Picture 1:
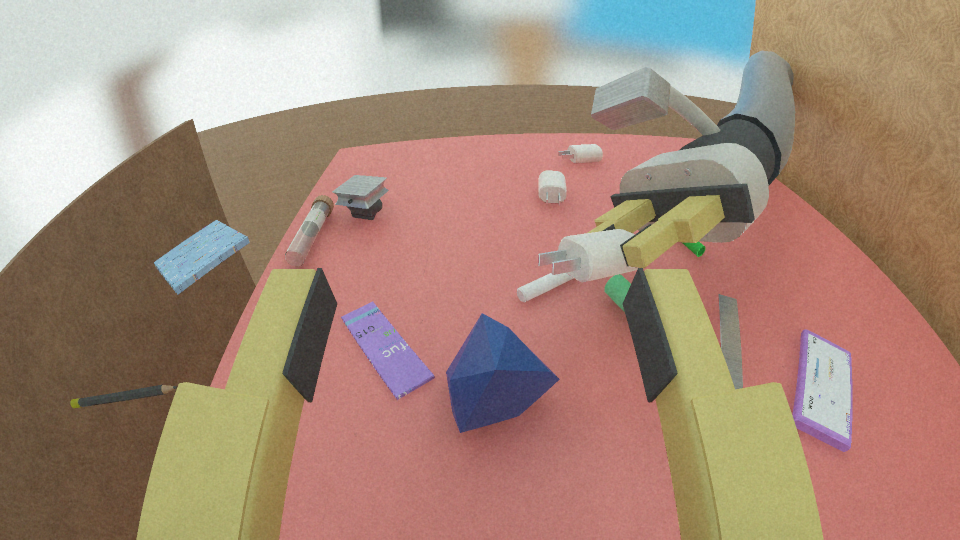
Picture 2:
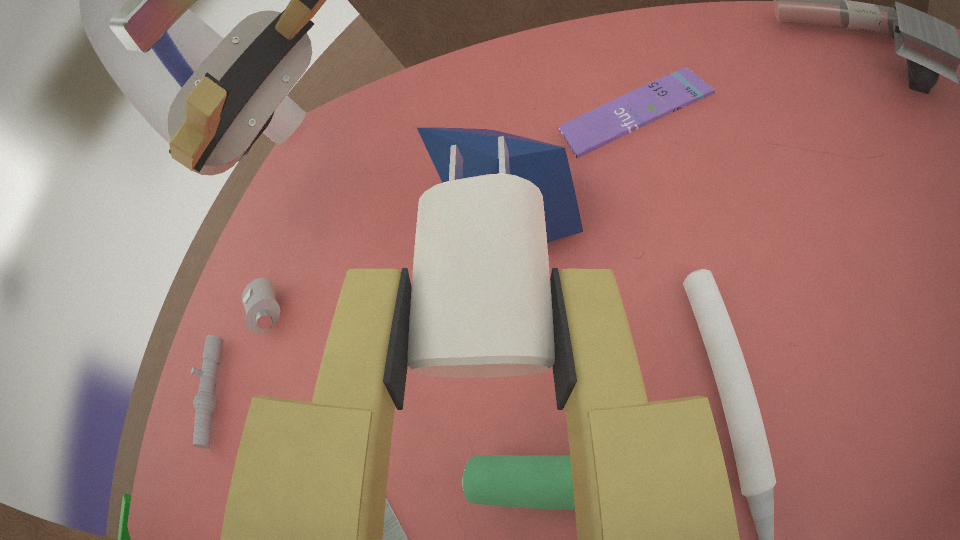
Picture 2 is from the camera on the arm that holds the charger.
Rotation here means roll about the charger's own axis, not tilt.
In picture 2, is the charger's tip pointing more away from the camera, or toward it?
away
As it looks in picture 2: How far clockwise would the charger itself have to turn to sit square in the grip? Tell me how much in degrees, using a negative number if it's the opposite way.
15
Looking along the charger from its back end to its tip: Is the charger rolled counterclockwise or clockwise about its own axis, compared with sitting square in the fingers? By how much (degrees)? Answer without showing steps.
counterclockwise, 15°
